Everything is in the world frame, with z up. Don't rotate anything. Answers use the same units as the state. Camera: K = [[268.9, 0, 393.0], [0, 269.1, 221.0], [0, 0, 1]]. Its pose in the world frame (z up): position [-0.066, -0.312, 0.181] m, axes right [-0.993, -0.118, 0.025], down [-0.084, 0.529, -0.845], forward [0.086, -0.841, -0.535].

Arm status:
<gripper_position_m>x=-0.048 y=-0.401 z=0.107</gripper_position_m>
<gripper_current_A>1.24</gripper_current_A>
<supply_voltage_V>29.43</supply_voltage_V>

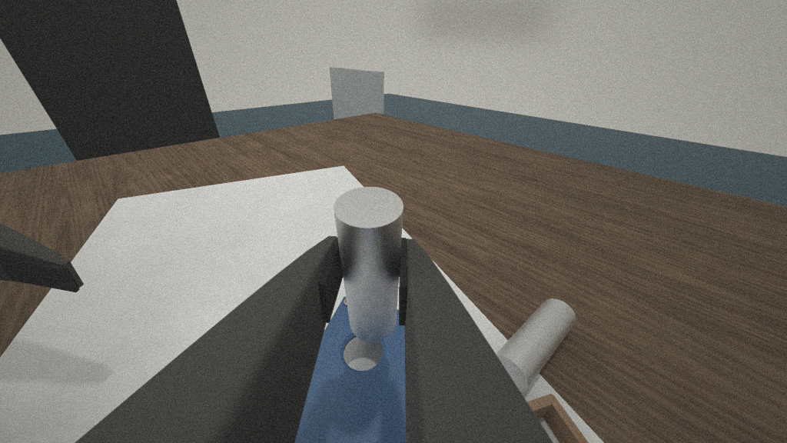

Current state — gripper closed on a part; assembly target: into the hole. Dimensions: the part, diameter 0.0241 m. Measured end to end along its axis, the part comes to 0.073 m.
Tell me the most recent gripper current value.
1.24 A

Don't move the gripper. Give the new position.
x=-0.048 y=-0.401 z=0.107

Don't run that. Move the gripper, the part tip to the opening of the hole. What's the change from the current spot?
x=0.008 y=-0.006 z=-0.037
